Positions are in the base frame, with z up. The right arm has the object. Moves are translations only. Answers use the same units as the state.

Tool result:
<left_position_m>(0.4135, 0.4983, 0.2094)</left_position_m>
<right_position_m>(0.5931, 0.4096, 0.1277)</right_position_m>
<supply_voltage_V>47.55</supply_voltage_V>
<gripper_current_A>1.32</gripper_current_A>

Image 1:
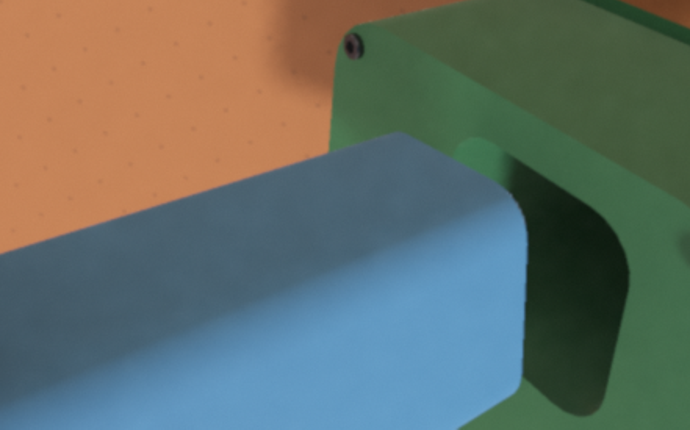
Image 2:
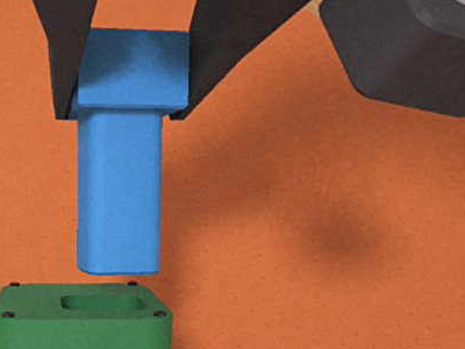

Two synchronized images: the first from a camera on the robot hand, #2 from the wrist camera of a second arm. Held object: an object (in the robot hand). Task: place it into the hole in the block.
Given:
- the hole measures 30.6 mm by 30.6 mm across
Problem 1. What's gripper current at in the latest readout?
1.32 A
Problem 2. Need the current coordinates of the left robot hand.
(0.4135, 0.4983, 0.2094)
